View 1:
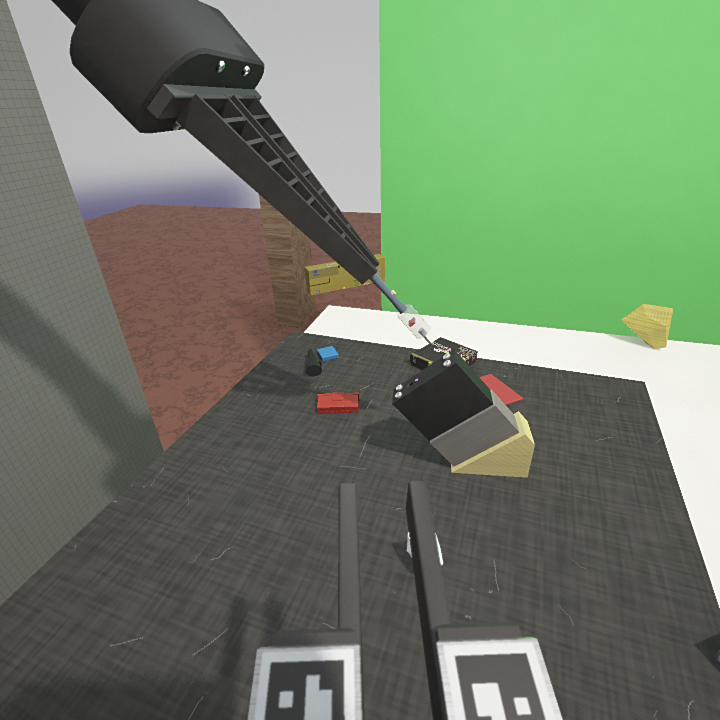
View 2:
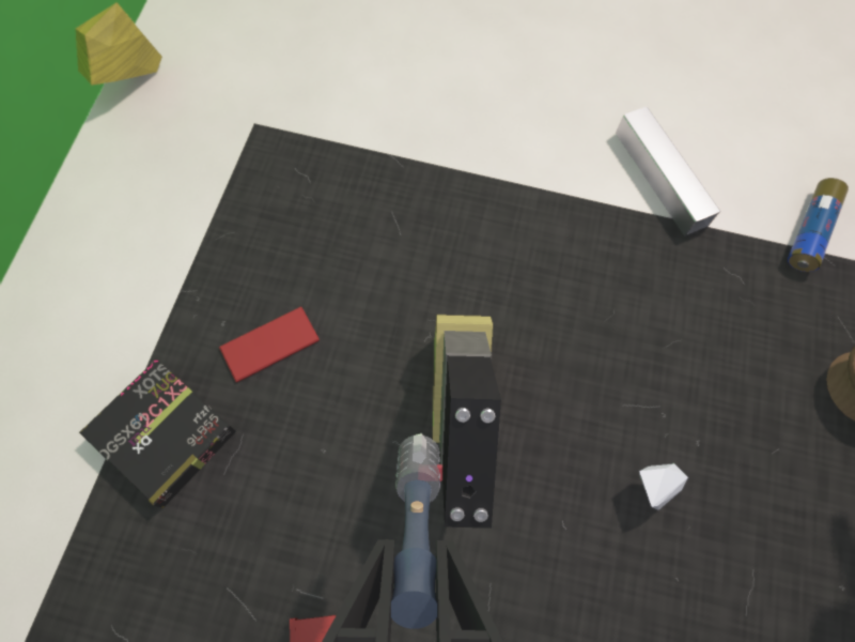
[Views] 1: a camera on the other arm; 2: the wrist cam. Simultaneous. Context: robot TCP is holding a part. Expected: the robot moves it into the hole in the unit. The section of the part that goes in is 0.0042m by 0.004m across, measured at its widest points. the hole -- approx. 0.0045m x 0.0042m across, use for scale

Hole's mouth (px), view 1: [410, 384]
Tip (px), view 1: [431, 341]
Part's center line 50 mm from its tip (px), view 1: [379, 283]
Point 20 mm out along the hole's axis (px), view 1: [389, 363]
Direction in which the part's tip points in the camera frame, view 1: [0.67, 0.68, 0.30]
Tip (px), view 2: [419, 439]
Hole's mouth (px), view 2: [468, 491]
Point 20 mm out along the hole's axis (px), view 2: [472, 528]
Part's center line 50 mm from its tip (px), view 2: [416, 541]
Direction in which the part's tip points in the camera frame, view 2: [0.00, -0.31, 0.95]
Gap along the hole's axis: 8 mm
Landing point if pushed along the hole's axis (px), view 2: [419, 426]
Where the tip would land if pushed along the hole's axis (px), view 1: [439, 350]
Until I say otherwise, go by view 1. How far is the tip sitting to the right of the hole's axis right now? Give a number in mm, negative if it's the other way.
28
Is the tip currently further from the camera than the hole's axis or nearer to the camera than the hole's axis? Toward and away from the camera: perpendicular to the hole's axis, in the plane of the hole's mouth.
Further
